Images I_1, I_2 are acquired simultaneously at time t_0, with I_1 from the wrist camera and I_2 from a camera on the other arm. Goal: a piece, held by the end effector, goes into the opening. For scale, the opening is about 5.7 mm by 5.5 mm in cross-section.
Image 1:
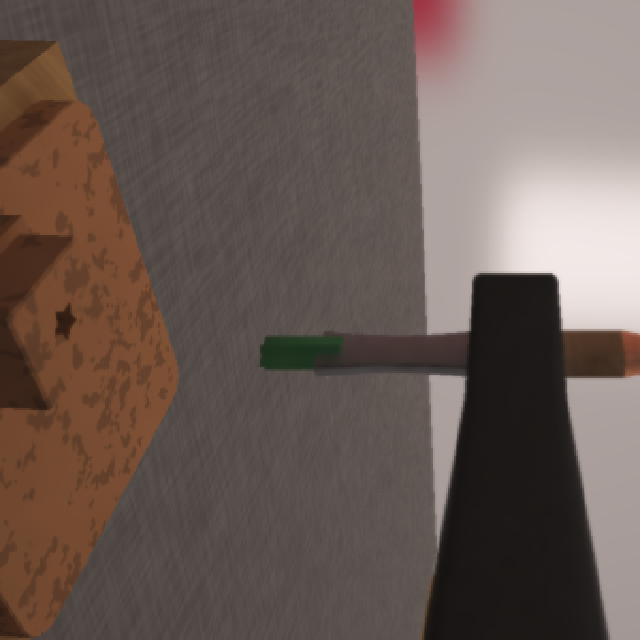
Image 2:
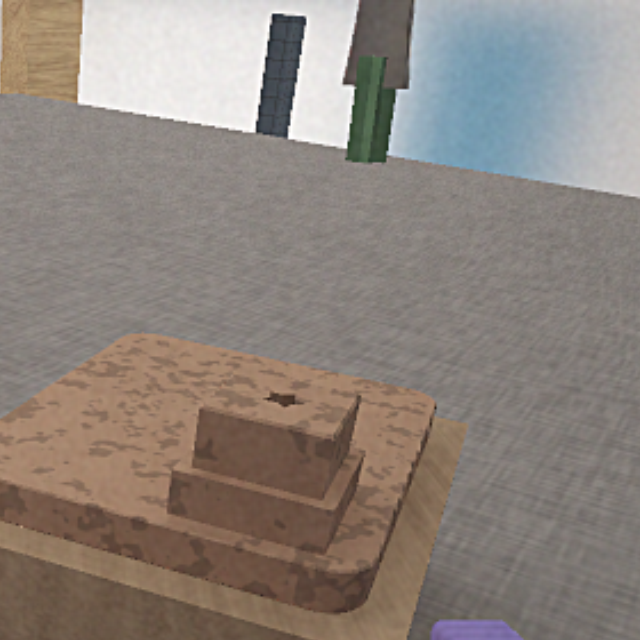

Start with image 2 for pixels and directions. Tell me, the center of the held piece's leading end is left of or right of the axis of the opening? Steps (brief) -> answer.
Leading end at (364, 161), opening at (283, 399)
Gap along the axis ≈ 30.0 mm
Pushed straight in, it lands at (315, 406)
Its miss has a component of 33.0 px right
Scale that way ≈ 7.77 px/mm
Offset = 33.0 / 7.77 = 4.2 mm
=> Right

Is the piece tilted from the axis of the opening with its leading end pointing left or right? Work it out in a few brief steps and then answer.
Leading end at (364, 161)
10 mm back along its center line: (378, 63)
If it were straight, that would be at (384, 63)
The difference has a component of 5.8 px left
At about 9.32 px/mm, that's 5.8 / 9.32 = 0.6 mm
Its rear end leans asin(0.6 / 10) = 3° that way, so its leading end points right
=> Right

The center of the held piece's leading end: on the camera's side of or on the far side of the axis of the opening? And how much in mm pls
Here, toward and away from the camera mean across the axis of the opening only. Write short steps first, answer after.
Image 2: leading end at (364, 161), opening at (283, 399)
Image 1: leading end at (263, 354), opening at (65, 322)
Let g be the gap along the axis, d the offset away from image 2's camera, and s the offset to the right in image 2
s ≈ 4.2 mm
In image 2 it looks 27.8 mm out along the axis: 0.94 g + 0.35 d - 0.01 s = 27.8
In image 1 it looks 3.1 mm across the axis (down is positive): 0.58 d + 0.81 s = 3.1
Solving: g = 29.8 mm, d = -0.5 mm
=> Camera's side, 0.5 mm
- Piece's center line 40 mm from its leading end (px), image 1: (558, 354)
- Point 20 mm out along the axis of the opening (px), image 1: (203, 328)
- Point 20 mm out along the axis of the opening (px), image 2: (311, 243)
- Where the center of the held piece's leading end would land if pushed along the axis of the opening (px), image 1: (49, 344)

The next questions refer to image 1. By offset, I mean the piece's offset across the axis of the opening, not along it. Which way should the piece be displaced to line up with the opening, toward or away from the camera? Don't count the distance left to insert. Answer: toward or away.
away

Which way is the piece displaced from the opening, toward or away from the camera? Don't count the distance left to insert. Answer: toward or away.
toward
